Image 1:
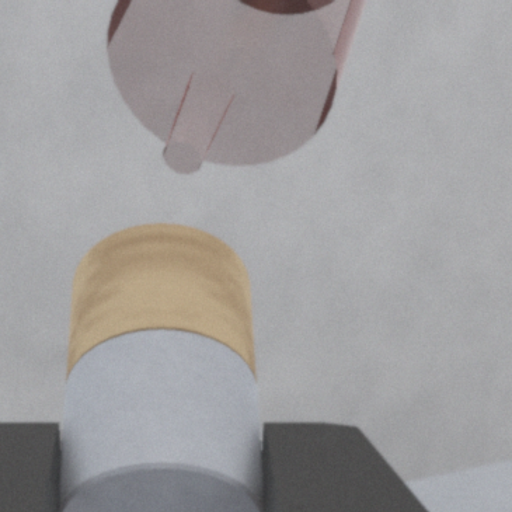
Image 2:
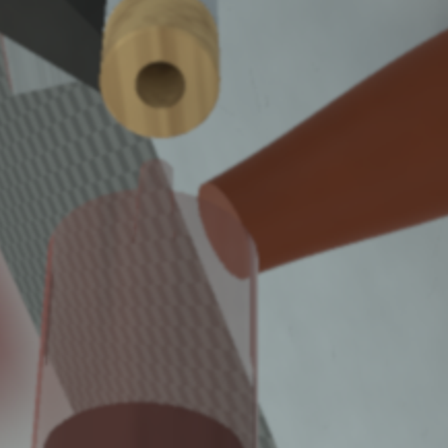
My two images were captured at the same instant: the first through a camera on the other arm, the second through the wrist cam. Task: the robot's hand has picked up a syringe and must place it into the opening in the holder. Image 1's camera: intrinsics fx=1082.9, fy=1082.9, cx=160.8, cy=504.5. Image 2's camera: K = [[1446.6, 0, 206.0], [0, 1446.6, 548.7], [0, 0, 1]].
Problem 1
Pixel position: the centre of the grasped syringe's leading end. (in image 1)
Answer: [182, 158]
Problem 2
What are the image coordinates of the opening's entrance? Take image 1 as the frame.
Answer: [161, 289]
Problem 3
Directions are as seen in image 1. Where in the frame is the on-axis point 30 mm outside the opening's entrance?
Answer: [161, 76]
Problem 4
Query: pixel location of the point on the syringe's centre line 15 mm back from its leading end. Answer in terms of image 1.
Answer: [223, 60]
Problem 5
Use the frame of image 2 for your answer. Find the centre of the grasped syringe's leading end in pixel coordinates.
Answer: [156, 169]
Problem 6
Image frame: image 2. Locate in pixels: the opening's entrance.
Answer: [160, 85]
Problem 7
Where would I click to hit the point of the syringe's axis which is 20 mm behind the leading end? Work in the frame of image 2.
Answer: [151, 307]
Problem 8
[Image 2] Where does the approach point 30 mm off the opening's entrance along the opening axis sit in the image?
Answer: [156, 217]
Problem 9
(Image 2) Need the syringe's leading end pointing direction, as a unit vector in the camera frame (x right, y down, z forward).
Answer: [0.01, -0.88, 0.48]
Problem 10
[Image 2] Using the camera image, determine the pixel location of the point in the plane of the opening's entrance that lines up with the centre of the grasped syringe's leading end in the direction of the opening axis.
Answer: [158, 99]
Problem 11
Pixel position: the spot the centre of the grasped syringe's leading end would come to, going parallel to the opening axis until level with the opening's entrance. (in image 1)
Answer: [184, 285]
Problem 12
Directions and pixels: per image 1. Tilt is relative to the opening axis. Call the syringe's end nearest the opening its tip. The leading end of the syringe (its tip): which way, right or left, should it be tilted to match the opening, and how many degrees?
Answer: Right, 16°
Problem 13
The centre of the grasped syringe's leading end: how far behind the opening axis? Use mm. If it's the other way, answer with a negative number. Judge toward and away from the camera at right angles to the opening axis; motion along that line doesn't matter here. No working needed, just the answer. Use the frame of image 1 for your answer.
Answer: 0
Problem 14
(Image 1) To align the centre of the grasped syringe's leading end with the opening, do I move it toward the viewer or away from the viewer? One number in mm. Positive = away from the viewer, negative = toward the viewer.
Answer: 0
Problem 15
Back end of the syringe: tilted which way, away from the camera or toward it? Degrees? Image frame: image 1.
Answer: Toward the camera, 2°
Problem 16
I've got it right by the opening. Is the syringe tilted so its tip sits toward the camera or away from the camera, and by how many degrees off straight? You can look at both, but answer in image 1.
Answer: Tip away from the camera, 2°
